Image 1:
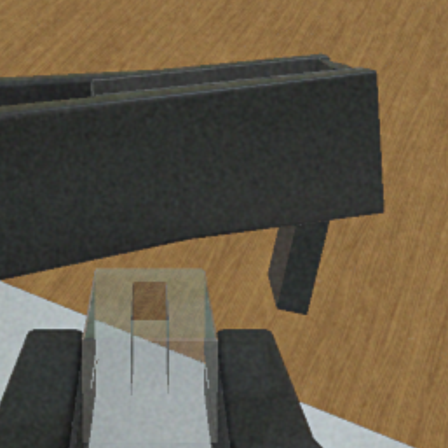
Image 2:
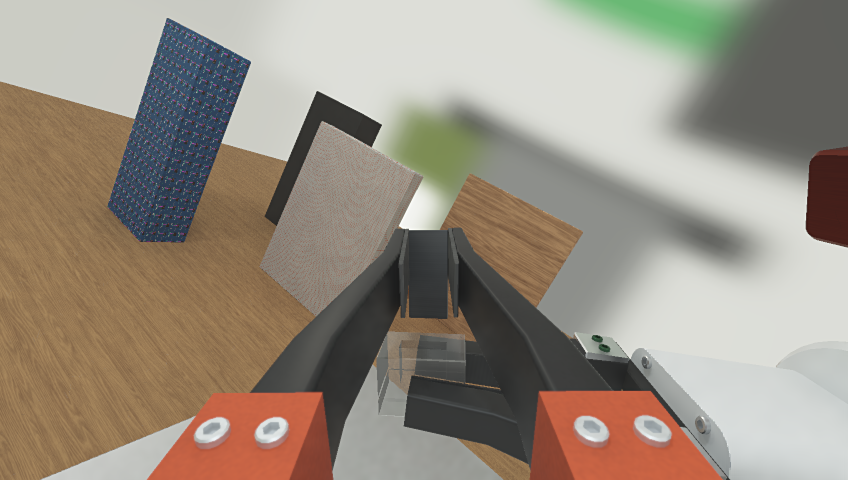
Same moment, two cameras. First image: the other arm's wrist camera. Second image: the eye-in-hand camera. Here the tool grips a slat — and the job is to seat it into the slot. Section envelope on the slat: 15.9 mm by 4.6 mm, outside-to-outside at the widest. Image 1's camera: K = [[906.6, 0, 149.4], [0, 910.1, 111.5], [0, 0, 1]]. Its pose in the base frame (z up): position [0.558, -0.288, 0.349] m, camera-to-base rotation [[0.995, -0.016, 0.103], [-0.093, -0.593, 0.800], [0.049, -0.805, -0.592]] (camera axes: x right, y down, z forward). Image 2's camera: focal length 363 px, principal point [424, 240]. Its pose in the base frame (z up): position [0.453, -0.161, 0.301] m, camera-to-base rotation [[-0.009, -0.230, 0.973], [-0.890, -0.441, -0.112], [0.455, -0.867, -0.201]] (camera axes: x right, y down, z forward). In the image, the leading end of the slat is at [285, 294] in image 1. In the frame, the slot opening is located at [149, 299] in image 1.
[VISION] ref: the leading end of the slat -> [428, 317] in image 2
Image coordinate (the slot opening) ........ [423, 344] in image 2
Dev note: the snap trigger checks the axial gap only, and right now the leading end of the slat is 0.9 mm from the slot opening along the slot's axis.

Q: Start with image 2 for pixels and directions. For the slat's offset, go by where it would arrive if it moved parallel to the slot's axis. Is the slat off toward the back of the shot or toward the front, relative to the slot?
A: Toward the back
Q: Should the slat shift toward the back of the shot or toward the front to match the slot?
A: Toward the front
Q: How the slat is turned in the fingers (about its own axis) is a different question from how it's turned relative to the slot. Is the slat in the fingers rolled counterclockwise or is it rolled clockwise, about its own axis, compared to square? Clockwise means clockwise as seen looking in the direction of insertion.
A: clockwise
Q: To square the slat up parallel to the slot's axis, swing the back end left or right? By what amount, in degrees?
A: left, 1°
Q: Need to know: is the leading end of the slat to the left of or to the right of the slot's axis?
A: right
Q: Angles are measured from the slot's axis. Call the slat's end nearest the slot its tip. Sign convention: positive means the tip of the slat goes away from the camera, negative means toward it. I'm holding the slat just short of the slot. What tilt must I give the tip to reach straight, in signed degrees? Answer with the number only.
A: 12
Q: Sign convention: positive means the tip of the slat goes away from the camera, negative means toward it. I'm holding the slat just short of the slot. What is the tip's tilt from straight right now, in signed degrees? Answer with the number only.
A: -12
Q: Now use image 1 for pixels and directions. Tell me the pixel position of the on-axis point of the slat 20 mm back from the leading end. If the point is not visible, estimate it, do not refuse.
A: [315, 170]
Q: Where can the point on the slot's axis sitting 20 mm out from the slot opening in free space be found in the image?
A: [149, 173]
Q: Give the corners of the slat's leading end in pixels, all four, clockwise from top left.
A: [267, 275], [294, 281], [307, 316], [276, 309]
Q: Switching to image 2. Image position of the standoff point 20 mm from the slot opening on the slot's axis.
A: [422, 293]
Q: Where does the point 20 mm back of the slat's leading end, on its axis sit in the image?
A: [428, 269]
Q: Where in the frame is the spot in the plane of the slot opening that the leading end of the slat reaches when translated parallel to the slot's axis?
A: [428, 319]
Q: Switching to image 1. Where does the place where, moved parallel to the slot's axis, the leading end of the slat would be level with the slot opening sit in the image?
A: [285, 300]
